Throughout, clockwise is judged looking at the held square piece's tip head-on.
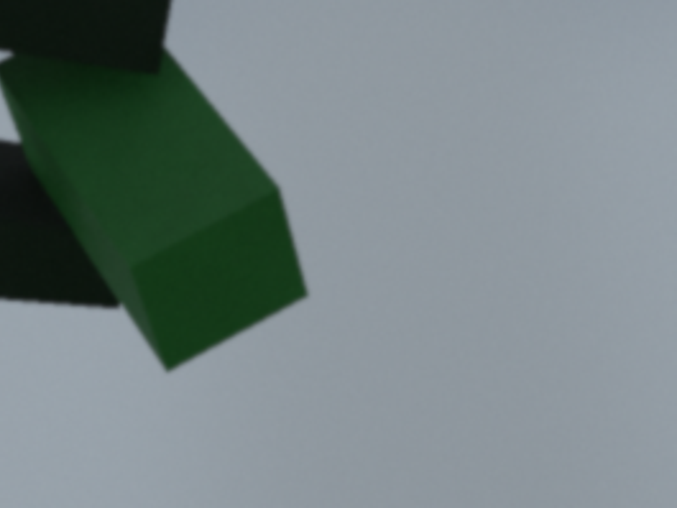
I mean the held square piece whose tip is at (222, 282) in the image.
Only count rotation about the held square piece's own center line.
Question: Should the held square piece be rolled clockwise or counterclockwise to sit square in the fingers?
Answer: Clockwise

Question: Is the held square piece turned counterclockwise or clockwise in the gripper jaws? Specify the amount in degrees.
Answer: 24.0° counterclockwise
